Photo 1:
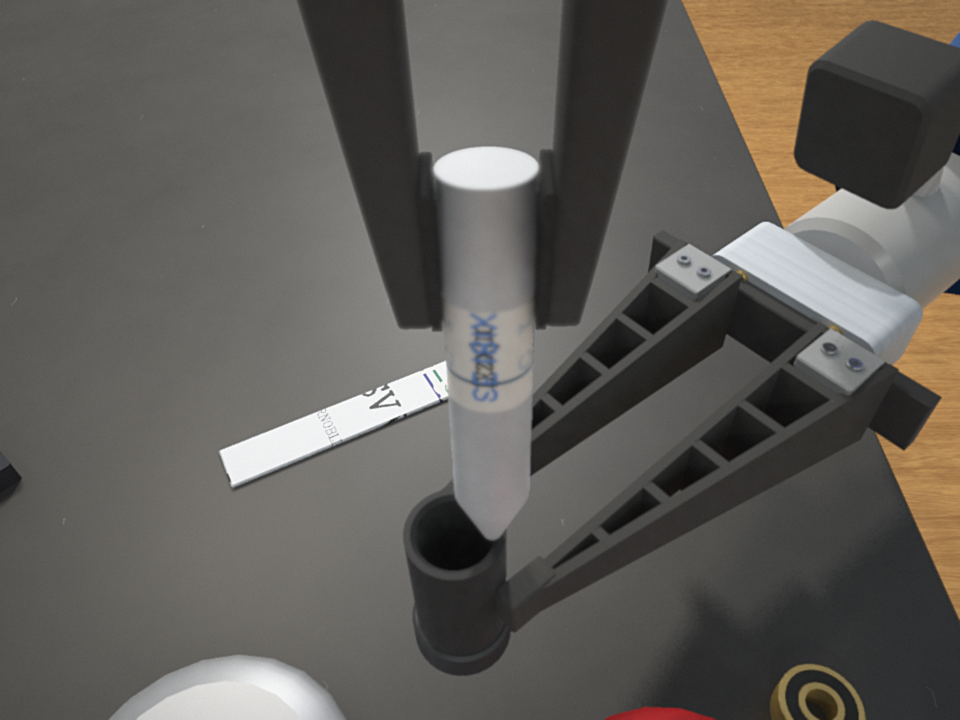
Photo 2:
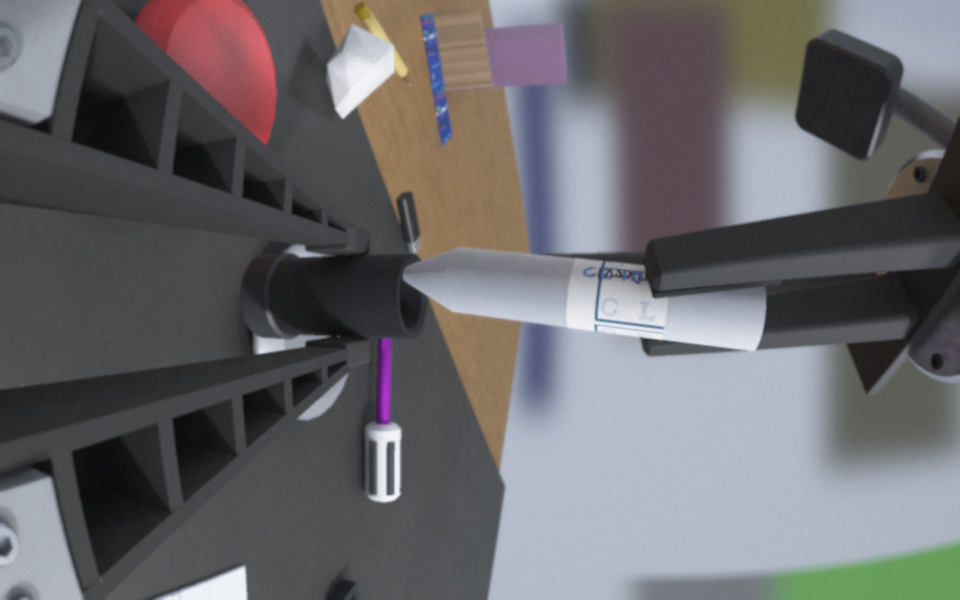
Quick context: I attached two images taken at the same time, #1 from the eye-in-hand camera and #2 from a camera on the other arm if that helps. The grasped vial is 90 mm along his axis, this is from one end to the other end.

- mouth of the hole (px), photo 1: (454, 532)
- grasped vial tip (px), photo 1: (492, 532)
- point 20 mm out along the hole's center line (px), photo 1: (450, 483)
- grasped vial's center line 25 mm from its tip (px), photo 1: (491, 456)
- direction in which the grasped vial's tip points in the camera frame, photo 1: [0.02, 0.79, 0.61]
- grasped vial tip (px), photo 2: (406, 273)
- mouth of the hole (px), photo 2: (413, 296)
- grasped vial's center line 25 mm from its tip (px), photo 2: (495, 283)
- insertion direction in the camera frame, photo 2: [-0.97, 0.00, 0.23]
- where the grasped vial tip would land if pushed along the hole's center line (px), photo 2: (405, 273)
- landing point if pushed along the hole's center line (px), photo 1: (492, 533)

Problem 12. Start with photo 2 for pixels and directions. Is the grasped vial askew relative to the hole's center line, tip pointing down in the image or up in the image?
up

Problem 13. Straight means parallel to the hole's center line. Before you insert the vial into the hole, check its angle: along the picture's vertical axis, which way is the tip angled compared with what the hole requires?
Up

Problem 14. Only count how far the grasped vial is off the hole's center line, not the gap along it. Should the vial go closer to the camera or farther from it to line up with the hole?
Farther

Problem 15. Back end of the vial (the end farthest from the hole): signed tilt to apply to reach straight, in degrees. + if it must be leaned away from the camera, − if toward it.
6°

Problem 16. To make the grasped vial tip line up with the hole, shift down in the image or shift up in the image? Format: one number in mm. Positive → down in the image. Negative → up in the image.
6.1

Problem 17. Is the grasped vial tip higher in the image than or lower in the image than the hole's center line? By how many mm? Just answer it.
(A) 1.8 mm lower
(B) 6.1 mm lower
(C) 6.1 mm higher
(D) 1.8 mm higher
C

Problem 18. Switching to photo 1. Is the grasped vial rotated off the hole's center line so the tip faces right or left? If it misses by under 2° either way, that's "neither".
neither
